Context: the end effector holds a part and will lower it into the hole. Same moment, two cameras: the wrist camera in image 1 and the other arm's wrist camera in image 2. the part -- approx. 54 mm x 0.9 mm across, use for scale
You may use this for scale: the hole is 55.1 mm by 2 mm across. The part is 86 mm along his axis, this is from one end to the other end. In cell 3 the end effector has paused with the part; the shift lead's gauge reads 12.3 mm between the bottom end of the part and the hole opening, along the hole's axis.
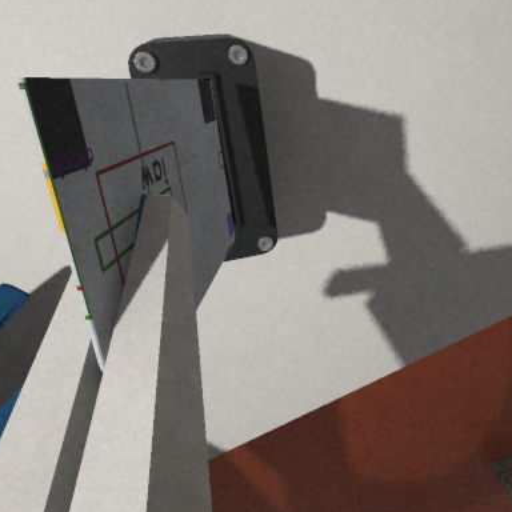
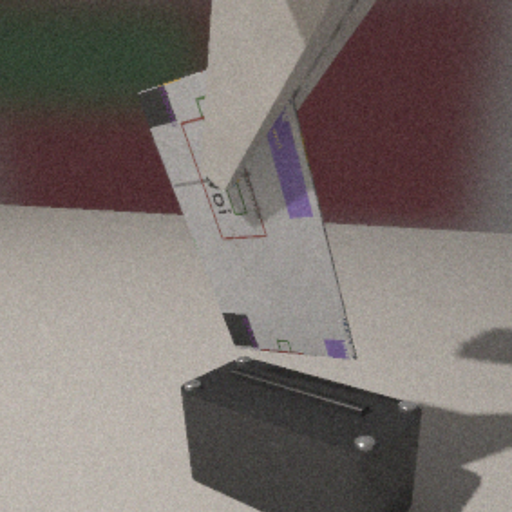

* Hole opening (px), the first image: [221, 157]
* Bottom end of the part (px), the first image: [222, 163]
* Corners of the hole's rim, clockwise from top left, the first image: [204, 80], [210, 79], [236, 223], [231, 224]
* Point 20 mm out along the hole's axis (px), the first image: [224, 175]
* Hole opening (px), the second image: [295, 386]
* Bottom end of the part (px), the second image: [291, 353]
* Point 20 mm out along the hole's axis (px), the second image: [294, 333]
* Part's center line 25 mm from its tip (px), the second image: [270, 287]
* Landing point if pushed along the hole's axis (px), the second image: [292, 385]
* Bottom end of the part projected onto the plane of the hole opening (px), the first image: [221, 153]
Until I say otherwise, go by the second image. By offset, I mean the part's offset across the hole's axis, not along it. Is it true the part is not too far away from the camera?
No
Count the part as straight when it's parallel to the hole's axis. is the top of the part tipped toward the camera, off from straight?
yes
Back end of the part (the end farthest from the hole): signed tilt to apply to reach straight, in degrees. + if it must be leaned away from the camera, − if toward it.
6°
